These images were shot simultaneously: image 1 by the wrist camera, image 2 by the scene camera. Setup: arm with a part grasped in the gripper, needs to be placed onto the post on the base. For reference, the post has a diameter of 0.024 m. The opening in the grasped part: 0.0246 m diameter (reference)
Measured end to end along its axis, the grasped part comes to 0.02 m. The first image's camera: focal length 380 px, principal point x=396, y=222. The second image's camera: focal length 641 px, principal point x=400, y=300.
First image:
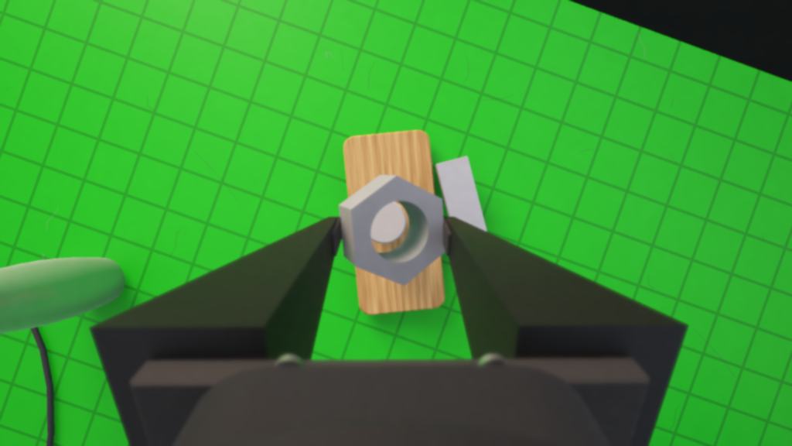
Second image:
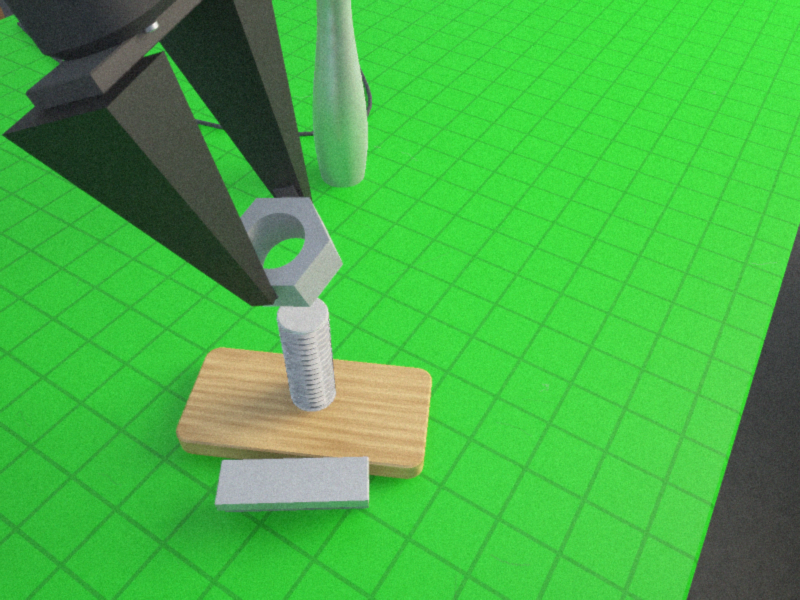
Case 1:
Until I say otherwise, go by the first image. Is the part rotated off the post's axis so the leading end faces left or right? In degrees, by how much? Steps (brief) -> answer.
Leading end at x=383, y=225
20 mm back along its center line: x=400, y=231
If it were straight, that would be at x=382, y=225
The difference has a component of 17.8 px right
At about 2.54 px/mm, that's 17.8 / 2.54 = 7.0 mm
Its back end leans asin(7.0 / 20) = 20° that way, so its leading end points left
So: left, 20°
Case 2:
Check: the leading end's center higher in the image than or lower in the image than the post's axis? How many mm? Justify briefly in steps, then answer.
Leading end at x=383, y=225, post at x=384, y=221
Gap along the axis ≈ 30.4 mm
Pushed straight on, it lands at x=384, y=224
Its miss has a component of 3.3 px down in the image
Scale that way ≈ 1.91 px/mm
Offset = 3.3 / 1.91 = 1.7 mm
So: lower, 1.7 mm
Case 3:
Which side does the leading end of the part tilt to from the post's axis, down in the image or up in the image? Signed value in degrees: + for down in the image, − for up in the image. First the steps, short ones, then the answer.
Leading end at x=383, y=225
20 mm back along its center line: x=400, y=231
If it were straight, that would be at x=382, y=225
The difference has a component of 6.0 px down in the image
At about 2.54 px/mm, that's 6.0 / 2.54 = 2.4 mm
Its back end leans asin(2.4 / 20) = 7° that way, so its leading end points up in the image
So: -7
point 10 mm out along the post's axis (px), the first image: x=383, y=221
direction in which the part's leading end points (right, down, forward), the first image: [-0.36, -0.12, 0.92]
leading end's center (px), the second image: x=291, y=264
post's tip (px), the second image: x=302, y=313
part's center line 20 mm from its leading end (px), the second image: x=274, y=240
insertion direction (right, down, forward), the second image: [-0.02, 0.68, 0.73]
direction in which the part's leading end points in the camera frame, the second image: [0.17, 0.40, 0.90]
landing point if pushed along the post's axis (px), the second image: x=298, y=312
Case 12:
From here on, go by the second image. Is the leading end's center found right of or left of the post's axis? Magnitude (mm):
left, 1.7 mm
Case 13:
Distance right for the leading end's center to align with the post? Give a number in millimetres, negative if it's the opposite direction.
1.7
